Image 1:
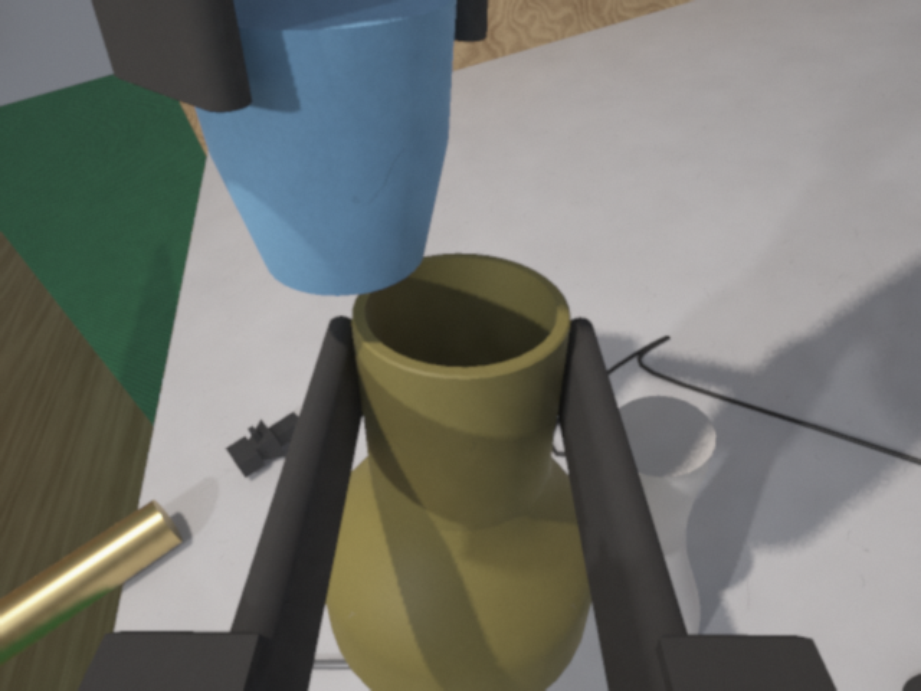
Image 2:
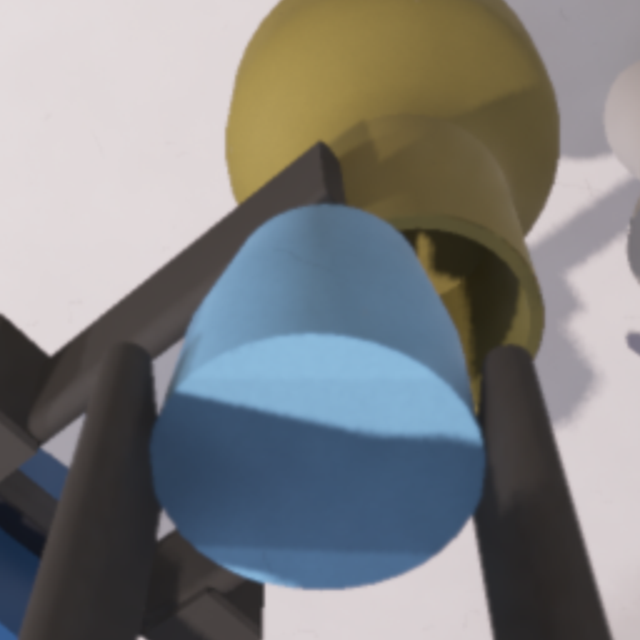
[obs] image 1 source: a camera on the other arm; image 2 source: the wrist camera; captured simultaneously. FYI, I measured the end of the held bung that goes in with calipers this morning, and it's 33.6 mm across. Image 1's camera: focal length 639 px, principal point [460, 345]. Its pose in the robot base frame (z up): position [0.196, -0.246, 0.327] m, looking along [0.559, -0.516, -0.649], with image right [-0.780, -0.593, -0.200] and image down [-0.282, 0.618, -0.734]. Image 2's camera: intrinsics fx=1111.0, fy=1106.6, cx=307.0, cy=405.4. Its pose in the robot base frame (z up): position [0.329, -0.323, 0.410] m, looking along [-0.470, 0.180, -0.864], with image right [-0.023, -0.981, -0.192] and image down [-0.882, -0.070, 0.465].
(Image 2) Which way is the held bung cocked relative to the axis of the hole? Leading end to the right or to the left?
Right
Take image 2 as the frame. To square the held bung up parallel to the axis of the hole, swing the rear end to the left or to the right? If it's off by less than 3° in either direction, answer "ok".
ok
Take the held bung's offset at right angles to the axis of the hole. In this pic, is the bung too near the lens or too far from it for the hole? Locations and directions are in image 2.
Too near
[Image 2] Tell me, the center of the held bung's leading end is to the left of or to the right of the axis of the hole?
Left
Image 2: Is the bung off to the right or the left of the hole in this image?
The left
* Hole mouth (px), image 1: [461, 306]
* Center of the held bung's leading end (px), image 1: [346, 249]
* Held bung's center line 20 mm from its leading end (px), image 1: [330, 128]
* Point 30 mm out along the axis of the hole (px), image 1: [462, 137]
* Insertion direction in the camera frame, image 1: [-0.01, 0.79, 0.61]
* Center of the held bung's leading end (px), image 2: [327, 291]
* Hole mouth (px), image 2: [415, 331]
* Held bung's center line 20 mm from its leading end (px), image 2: [322, 378]
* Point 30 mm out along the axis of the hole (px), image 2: [431, 454]
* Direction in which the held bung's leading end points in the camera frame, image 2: [0.05, -0.60, 0.80]
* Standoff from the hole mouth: 12 mm
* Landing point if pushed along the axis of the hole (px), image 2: [326, 250]
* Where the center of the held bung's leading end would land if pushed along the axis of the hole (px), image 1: [353, 310]
